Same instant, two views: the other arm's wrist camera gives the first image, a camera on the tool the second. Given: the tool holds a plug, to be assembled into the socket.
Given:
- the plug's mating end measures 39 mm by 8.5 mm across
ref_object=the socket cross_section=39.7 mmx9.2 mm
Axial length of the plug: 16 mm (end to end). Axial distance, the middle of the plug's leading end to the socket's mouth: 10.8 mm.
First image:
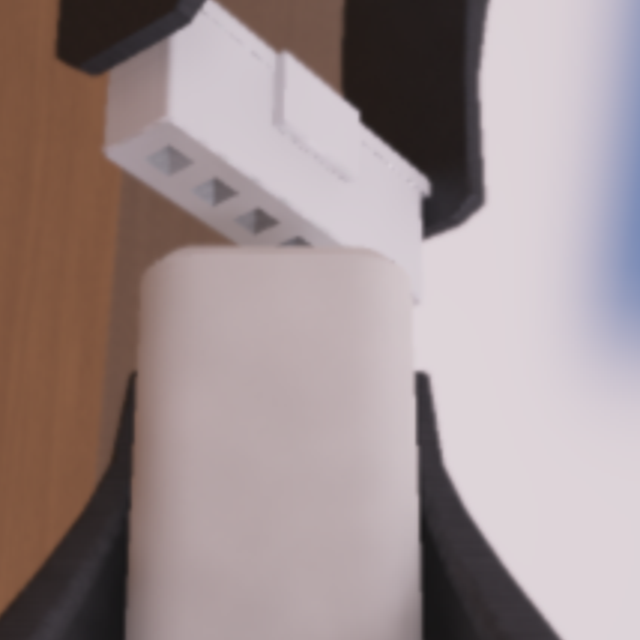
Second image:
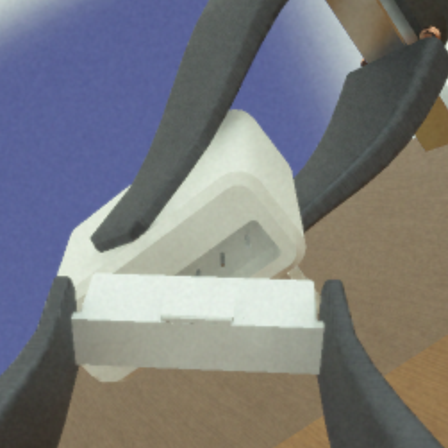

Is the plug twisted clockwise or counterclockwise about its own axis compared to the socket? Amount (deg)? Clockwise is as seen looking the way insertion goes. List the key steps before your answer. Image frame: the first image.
Across its leading end, its midline runs from (243, 250) to (311, 219)
Matched to the socket, that would run from (232, 235) to (320, 235)
So it's rolled about 39° clockwise
Answer: 39° clockwise

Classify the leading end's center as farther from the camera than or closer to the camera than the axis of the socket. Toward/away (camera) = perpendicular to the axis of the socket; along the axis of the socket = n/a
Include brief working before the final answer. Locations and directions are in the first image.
The first image: leading end at (276, 235), socket at (254, 363)
The second image: leading end at (202, 296), socket at (185, 294)
Let g be the gap along the axis, d the offset away from the first image's camera, and s the offset to the right in the first image
s ≈ 2.0 mm
In the first image it looks 12.4 mm out along the axis: 0.9 g - 0.43 d = 12.4
In the second image it looks 0.2 mm out along the axis: 0.48 g + 0.61 d - 0.63 s = 0.2
Solving: g = 10.8 mm, d = -6.1 mm
Answer: Closer

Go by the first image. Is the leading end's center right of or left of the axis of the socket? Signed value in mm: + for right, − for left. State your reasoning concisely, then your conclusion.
Leading end at (276, 235), socket at (254, 363)
Gap along the axis ≈ 10.8 mm
Pushed straight in, it lands at (276, 335)
Its miss has a component of 21.1 px right
Scale that way ≈ 10.41 px/mm
Offset = 21.1 / 10.41 = 2.0 mm
Answer: 2.0

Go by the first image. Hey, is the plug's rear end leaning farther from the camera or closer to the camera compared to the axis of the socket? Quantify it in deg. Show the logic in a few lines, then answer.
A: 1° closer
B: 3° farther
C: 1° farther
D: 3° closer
Leading end at (276, 235)
10 mm back along its center line: (277, 150)
If it were straight, that would be at (277, 147)
The difference has a component of 3.1 px farther from the camera
At about 5.79 px/mm, that's 3.1 / 5.79 = 0.5 mm
Its rear end leans asin(0.5 / 10) = 3° that way, so its leading end points closer to the camera
Answer: B

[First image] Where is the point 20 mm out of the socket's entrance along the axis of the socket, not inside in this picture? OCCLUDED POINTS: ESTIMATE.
(256, 187)

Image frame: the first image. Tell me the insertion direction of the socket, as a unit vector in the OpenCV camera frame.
[0.00, 0.94, -0.35]

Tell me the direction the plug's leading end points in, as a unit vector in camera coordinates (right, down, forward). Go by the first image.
[0.00, 0.92, -0.40]

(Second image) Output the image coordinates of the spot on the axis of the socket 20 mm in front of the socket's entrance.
(181, 351)

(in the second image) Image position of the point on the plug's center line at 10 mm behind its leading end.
(198, 327)

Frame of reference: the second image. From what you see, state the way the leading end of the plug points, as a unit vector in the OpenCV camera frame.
[0.07, -0.58, 0.81]

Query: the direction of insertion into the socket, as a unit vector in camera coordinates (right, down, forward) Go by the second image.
[0.03, -0.56, 0.83]

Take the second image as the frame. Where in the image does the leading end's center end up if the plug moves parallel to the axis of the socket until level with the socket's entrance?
(203, 269)

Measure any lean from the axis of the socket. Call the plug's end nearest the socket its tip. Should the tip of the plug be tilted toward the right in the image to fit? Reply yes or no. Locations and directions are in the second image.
no

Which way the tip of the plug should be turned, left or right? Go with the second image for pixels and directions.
It should be turned to the left.
